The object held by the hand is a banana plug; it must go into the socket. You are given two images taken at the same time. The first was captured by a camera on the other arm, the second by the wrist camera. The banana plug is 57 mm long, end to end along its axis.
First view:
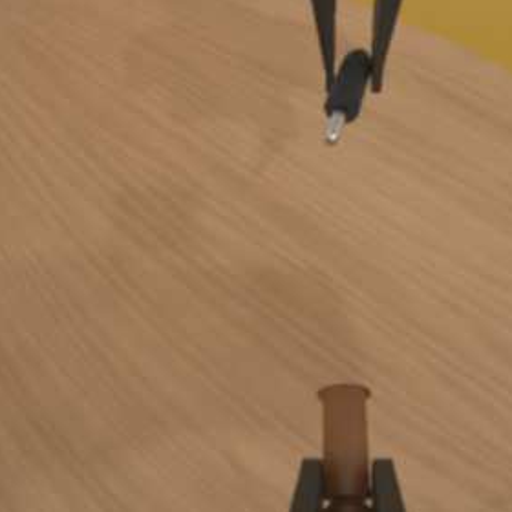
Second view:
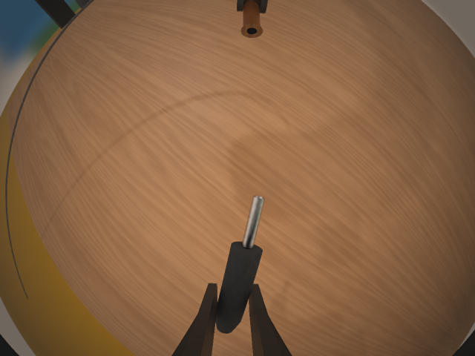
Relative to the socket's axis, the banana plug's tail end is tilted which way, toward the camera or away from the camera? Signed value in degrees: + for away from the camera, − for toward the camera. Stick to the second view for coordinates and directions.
0

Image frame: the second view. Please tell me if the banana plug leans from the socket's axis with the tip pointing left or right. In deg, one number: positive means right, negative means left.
11

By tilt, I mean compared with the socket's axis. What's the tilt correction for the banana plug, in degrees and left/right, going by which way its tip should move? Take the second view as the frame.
11° left

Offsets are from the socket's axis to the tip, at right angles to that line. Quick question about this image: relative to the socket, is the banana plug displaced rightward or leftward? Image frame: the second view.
It's displaced rightward.

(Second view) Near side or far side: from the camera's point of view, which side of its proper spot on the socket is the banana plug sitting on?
Near side

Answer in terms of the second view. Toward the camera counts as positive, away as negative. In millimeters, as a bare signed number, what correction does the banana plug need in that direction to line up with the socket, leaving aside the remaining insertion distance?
-3.6
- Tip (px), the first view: (330, 141)
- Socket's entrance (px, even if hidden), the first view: (343, 394)
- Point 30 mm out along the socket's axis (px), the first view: (340, 264)
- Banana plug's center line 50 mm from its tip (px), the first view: (357, 64)
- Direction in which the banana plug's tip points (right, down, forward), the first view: [-0.16, 0.65, -0.74]
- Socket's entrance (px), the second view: (251, 31)
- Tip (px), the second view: (259, 195)
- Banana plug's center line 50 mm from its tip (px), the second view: (228, 316)
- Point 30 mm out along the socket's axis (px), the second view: (252, 87)
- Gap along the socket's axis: 69.0 mm
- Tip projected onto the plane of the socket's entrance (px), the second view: (257, 25)
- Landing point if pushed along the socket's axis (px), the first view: (331, 386)
